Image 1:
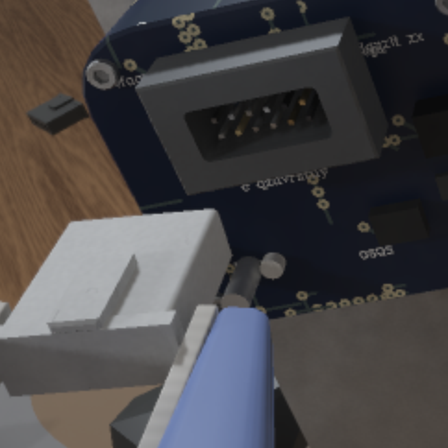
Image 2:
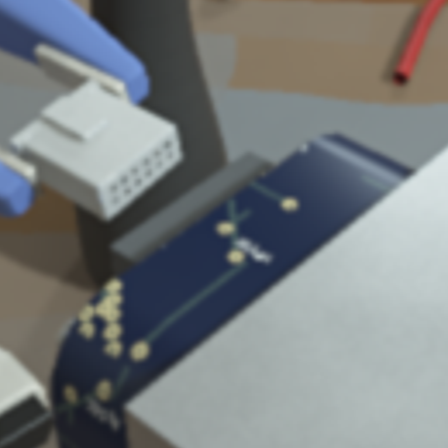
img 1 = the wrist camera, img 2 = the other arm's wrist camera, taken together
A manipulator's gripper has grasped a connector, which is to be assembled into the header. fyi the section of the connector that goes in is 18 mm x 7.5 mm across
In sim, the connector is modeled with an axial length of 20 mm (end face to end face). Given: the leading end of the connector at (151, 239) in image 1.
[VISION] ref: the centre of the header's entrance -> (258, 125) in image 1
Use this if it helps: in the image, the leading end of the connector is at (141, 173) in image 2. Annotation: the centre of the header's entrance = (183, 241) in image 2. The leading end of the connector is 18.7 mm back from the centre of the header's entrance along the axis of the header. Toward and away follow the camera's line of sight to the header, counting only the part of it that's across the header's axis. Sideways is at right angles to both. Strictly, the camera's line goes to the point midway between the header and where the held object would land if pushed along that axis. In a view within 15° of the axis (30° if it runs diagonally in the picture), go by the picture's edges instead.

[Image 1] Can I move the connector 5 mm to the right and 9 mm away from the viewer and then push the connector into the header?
No. That move goes the wrong way. Turn the connector 7 degrees anticlockwise, as seen from its tail end. Move the connector 5 mm to the right and 9 mm toward the viewer. Then slide it straight in.
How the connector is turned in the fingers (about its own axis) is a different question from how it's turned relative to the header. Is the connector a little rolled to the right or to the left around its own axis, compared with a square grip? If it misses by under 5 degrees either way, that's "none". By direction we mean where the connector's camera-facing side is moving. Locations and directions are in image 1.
Left
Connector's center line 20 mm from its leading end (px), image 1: (90, 358)
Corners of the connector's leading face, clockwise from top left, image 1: (68, 220), (217, 206), (233, 257), (88, 270)
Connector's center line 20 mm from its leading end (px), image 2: (58, 127)
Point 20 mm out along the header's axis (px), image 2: (90, 185)
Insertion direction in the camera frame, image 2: [0.71, 0.39, -0.59]
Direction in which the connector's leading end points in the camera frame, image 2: [0.72, 0.38, -0.59]
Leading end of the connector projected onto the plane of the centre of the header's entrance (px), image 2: (228, 223)
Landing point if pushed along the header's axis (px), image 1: (198, 155)
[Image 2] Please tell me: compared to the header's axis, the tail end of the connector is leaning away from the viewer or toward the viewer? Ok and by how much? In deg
0 degrees
